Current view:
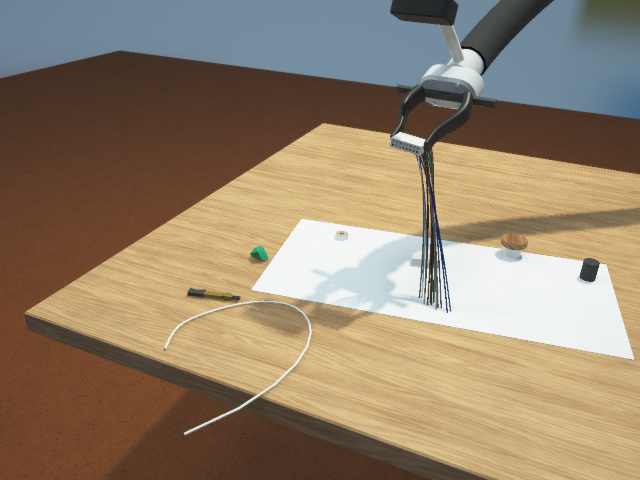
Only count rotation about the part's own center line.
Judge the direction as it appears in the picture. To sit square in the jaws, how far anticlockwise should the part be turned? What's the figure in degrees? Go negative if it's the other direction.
7

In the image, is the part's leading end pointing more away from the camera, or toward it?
Toward
